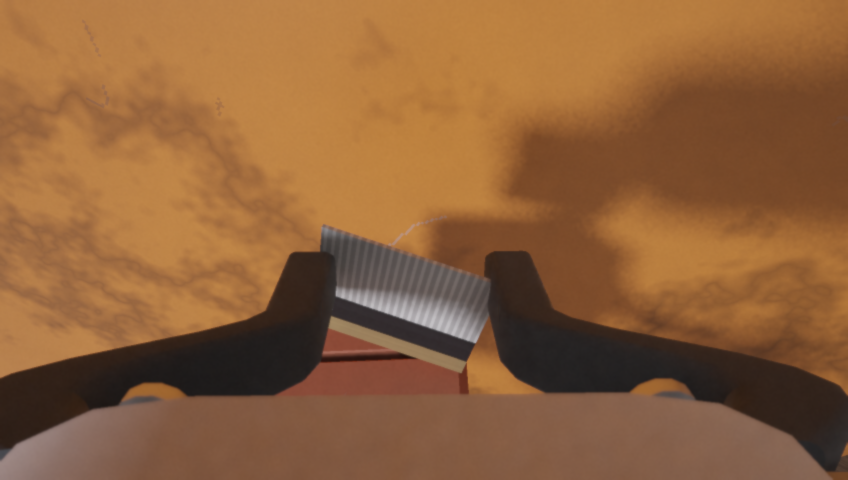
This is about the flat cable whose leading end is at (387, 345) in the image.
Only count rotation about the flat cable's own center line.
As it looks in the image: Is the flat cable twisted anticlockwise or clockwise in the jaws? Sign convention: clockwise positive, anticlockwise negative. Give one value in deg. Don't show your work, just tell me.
+16.1

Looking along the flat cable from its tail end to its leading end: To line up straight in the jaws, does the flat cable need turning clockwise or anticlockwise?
Anticlockwise
